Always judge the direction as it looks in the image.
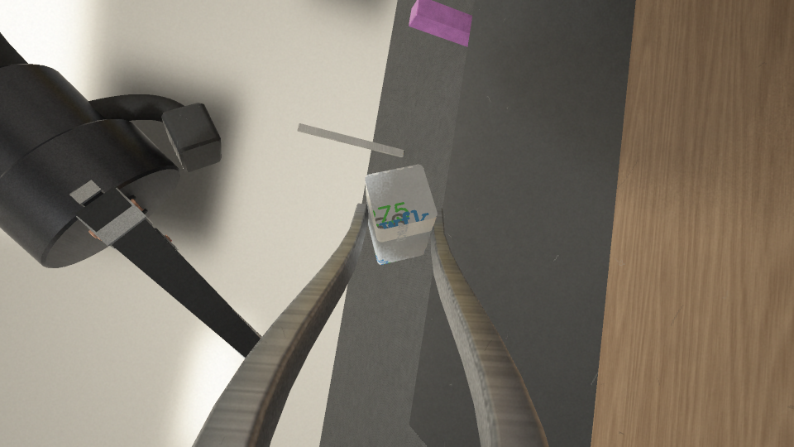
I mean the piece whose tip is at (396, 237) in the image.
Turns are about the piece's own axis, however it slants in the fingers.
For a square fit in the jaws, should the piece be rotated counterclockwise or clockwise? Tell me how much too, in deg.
17.8 degrees clockwise
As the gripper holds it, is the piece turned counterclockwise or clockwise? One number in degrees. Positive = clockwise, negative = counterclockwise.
-17.8
